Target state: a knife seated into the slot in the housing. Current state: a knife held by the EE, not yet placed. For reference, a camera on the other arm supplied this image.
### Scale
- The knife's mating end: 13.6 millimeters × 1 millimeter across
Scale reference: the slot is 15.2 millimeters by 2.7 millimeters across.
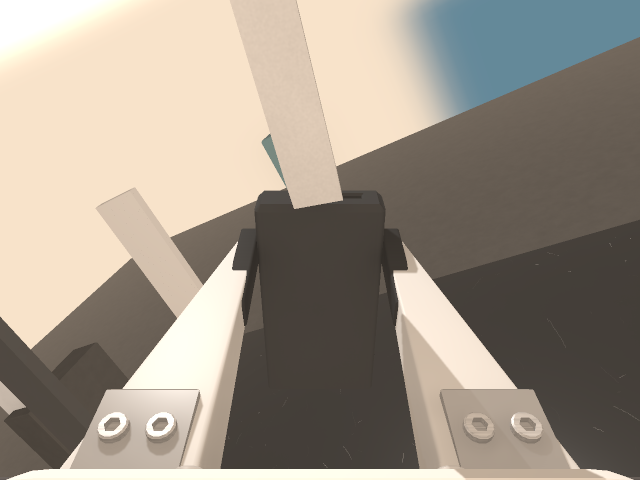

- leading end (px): (318, 204)
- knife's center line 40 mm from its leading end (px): (274, 43)
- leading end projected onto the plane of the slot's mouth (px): (318, 214)
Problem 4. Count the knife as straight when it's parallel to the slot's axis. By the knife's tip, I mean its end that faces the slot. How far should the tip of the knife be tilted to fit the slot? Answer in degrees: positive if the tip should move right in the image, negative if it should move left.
-14°
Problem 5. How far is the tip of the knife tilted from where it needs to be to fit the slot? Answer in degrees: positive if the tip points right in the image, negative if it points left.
+14°
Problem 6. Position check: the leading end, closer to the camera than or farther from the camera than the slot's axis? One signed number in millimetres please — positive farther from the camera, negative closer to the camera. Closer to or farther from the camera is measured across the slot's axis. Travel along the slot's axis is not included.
-12.2
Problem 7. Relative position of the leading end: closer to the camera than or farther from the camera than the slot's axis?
closer
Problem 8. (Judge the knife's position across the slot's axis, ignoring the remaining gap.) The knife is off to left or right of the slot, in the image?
Left
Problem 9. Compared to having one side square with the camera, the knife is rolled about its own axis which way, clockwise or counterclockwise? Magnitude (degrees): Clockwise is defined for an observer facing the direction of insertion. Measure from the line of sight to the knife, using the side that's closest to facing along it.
clockwise, 12°
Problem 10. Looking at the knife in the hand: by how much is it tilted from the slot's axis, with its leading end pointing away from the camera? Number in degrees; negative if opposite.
1
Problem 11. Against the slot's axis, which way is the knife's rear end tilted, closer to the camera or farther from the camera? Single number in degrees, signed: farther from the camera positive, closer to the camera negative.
-1
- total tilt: 14°
